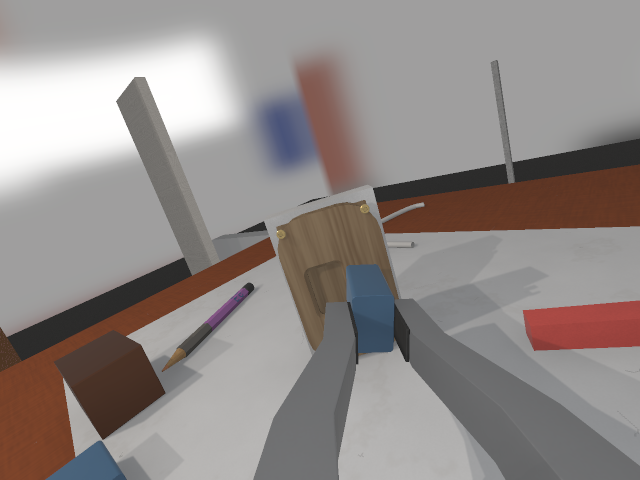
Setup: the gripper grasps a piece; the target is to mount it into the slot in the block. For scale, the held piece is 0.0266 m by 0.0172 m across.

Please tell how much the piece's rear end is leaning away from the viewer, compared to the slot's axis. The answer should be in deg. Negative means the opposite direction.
0.0
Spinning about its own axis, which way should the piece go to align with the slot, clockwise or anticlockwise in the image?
It should go anticlockwise.
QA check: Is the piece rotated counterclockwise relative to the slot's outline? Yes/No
No
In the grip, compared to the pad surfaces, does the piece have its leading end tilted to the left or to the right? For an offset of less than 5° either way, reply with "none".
none
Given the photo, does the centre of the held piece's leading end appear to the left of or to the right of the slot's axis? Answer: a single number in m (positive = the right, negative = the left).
+0.0175
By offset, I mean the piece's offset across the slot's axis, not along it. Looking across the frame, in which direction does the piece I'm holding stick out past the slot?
To the right.
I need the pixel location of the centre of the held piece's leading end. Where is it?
(362, 288)
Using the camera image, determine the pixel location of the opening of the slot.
(330, 290)
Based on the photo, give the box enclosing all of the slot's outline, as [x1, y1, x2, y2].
[306, 262, 353, 316]
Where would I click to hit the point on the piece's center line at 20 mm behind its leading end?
(367, 305)
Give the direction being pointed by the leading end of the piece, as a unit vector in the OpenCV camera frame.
[0.01, -0.26, 0.97]
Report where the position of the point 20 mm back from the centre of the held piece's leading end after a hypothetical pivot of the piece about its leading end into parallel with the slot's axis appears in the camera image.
(369, 305)
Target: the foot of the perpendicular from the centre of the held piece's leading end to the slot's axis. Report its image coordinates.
(331, 297)
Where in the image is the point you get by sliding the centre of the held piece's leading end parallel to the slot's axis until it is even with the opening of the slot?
(359, 281)
